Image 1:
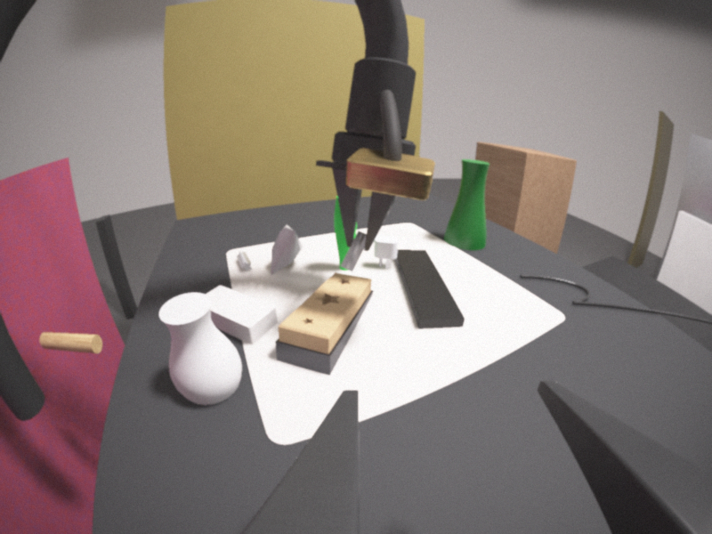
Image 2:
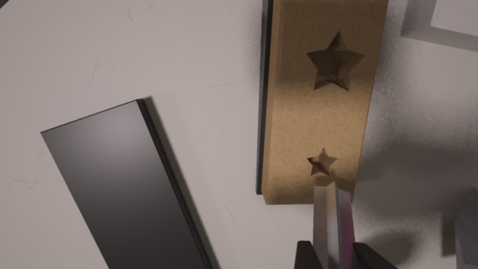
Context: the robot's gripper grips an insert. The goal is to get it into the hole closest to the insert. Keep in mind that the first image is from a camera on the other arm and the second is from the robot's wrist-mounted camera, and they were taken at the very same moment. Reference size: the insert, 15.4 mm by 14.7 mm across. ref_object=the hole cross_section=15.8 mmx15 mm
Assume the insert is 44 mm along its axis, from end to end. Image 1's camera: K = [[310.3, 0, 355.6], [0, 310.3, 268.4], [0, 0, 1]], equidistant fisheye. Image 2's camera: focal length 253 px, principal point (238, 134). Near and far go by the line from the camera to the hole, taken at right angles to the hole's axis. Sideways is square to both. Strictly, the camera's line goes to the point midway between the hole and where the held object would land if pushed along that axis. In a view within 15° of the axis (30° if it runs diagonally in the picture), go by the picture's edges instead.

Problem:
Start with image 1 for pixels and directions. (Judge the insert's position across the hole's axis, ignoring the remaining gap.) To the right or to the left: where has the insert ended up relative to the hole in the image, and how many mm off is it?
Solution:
To the right, 2.4 mm

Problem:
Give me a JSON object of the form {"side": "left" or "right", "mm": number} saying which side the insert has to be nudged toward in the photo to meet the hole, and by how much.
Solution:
{"side": "left", "mm": 2.4}

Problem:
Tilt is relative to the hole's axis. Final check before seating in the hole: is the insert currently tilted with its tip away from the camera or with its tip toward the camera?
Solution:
It is tilted with its tip 17° toward the camera.

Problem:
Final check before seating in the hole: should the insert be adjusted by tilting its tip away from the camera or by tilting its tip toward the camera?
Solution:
It should be adjusted by tilting its tip 17° away from the camera.

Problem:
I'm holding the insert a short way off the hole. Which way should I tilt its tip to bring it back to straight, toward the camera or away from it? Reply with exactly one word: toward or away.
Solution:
away

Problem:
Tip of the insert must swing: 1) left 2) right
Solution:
2

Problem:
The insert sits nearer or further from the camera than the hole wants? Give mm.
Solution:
Further, 9.5 mm.

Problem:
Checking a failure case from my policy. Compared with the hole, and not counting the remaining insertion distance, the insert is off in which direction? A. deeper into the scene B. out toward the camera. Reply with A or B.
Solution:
A

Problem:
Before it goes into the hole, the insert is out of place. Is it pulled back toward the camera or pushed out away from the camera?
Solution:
Pushed out
